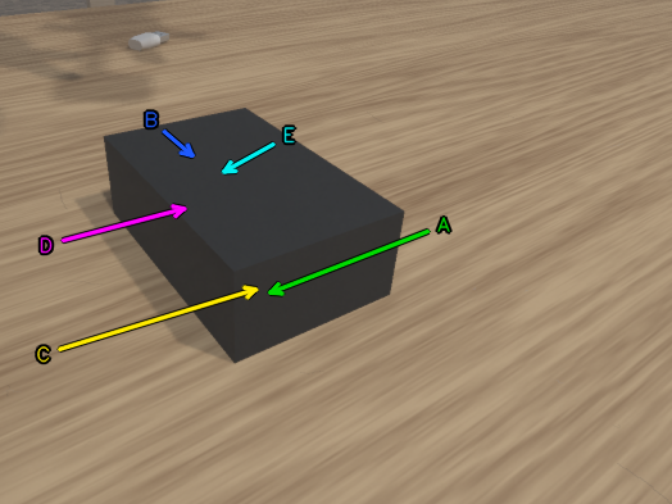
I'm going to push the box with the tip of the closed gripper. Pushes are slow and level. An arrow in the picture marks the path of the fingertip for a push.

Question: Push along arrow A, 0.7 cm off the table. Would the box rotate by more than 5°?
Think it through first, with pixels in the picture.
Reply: The push goes from (427, 231) to (270, 292).
In the picture, it goes mostly left.
The center of mass is at (241, 212). Projected to the push's height, it's at (241, 235).
The push's line passes below the center of mass.
Pushing left, below the center of mass, turns it clockwise.
Answer: Yes
